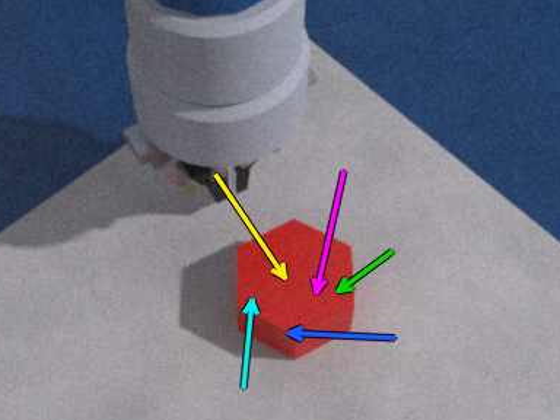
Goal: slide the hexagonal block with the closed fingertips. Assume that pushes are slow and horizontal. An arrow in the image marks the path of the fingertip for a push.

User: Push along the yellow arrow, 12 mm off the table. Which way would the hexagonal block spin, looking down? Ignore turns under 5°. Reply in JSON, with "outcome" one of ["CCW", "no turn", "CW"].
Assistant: {"outcome": "no turn"}
